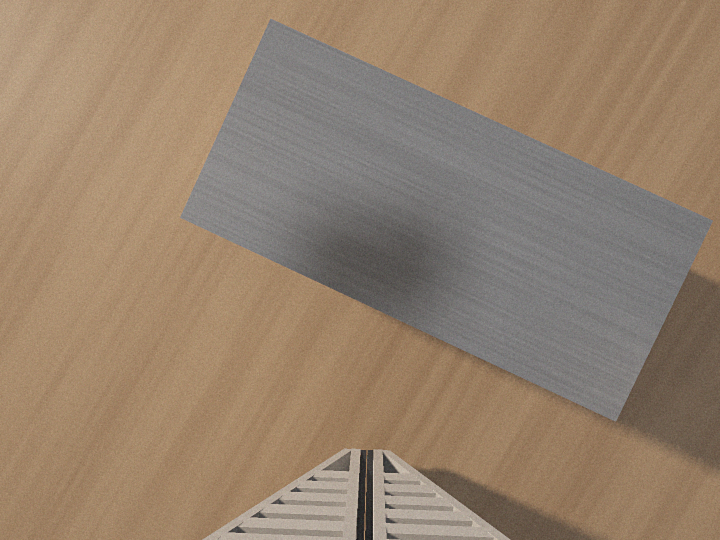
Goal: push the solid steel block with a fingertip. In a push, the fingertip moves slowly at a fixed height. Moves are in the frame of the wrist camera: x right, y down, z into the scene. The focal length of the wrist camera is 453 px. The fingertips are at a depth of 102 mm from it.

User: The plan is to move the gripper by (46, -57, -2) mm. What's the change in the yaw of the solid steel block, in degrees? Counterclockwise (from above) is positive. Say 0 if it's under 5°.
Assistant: 47
